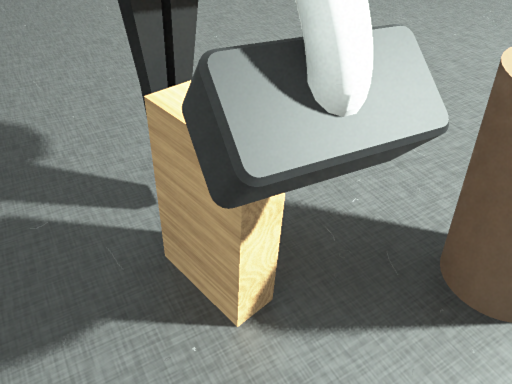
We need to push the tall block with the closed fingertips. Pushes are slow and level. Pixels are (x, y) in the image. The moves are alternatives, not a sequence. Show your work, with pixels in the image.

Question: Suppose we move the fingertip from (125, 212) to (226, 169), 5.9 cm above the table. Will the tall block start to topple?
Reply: Center of mass: (215, 209)
The push is 5.9 cm up, and the edge of the base is 1.1 cm past the center of mass.
Tipping takes table friction over about 0.2, and most tables have more.
Answer: Yes

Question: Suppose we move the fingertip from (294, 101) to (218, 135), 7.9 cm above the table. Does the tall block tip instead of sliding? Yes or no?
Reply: Center of mass: (215, 209)
The push is 7.9 cm up, and the edge of the base is 1.1 cm past the center of mass.
Tipping takes table friction over about 0.1, and most tables have more.
Answer: Yes
